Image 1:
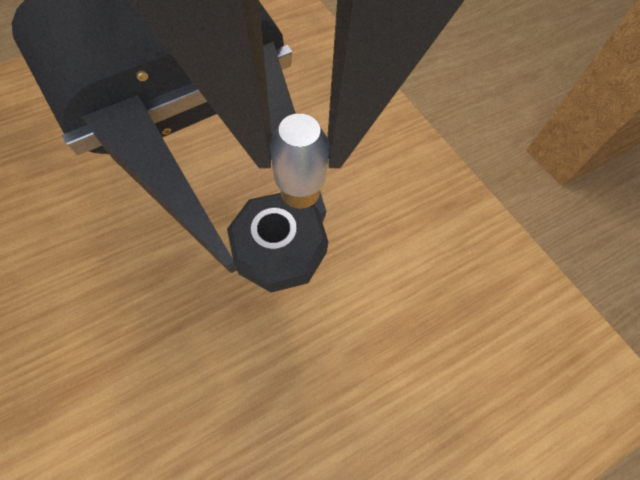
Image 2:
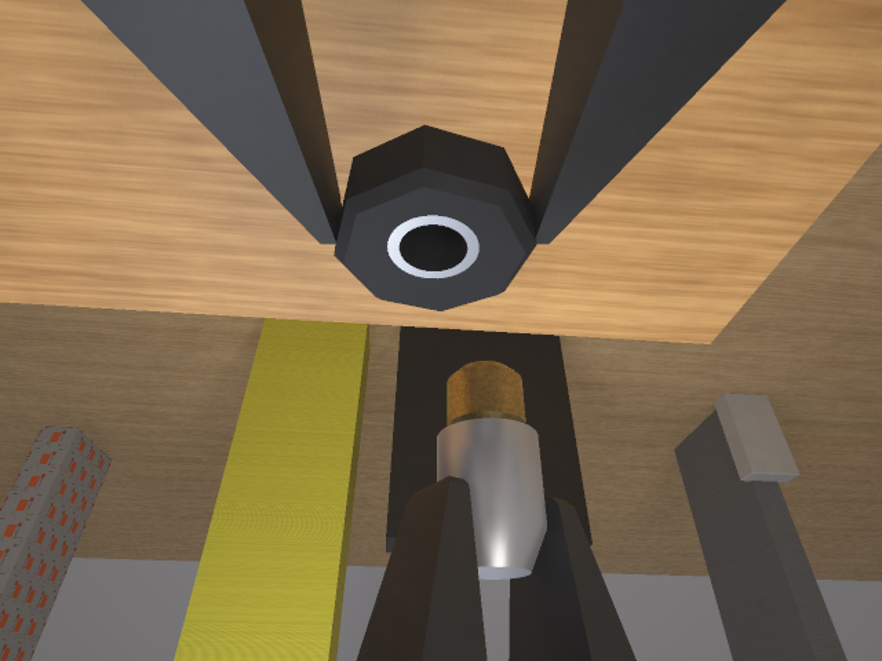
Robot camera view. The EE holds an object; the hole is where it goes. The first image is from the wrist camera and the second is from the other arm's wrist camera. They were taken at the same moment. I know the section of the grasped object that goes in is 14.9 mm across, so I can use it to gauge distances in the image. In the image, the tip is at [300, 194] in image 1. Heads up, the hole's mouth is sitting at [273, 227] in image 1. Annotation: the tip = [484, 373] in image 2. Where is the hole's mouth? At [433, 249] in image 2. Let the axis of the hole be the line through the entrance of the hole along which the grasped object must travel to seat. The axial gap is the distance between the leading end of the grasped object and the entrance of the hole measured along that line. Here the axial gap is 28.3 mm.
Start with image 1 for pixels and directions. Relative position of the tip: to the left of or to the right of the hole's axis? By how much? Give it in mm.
12.1 mm right

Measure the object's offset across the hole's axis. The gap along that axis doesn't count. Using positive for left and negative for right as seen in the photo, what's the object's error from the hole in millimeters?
-12.1 mm

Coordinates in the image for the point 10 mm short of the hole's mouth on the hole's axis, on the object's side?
[272, 217]

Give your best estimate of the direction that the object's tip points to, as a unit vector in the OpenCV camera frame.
[-0.04, 0.41, 0.91]

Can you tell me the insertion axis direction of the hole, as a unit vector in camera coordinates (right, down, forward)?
[-0.04, 0.41, 0.91]

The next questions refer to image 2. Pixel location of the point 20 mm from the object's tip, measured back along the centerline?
[488, 470]

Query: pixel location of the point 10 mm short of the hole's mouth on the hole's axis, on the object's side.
[432, 284]

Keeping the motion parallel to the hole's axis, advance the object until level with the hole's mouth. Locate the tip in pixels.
[479, 267]

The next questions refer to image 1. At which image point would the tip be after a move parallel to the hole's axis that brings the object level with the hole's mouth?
[300, 226]

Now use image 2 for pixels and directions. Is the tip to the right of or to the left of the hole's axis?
Right

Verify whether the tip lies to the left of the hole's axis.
No
